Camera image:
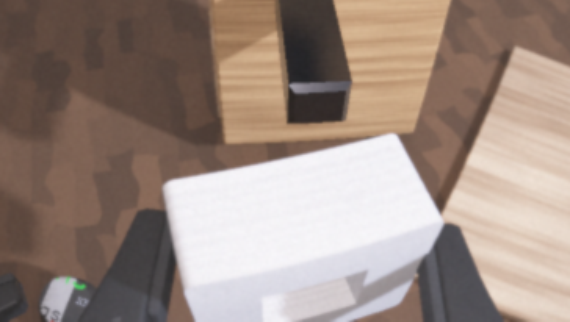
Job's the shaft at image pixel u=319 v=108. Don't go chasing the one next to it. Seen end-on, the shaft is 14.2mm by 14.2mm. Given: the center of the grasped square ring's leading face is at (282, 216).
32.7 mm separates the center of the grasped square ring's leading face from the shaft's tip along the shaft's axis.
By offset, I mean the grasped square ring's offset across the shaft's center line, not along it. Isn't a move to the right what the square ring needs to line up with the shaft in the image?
Yes
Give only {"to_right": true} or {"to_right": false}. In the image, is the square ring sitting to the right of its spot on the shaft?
{"to_right": false}
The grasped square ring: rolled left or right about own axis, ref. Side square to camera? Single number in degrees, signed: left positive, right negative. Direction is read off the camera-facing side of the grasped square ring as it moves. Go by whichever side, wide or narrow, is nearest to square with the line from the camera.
-10
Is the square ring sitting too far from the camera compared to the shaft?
No
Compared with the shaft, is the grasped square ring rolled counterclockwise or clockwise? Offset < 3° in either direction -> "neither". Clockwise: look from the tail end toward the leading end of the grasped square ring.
neither
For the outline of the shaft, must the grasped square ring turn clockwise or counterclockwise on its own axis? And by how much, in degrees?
0°
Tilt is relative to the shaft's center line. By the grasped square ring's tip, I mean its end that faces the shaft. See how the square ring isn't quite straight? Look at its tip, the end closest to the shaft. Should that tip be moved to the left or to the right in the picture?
Right
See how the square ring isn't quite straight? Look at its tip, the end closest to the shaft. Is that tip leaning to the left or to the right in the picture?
Left
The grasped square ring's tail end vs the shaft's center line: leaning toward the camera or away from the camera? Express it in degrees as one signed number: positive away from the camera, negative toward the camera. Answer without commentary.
2
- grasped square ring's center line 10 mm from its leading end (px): (300, 265)
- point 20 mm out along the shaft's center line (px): (332, 182)
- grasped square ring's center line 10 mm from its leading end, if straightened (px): (288, 267)
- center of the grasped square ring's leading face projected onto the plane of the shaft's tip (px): (269, 79)
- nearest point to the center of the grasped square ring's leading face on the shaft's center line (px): (341, 236)
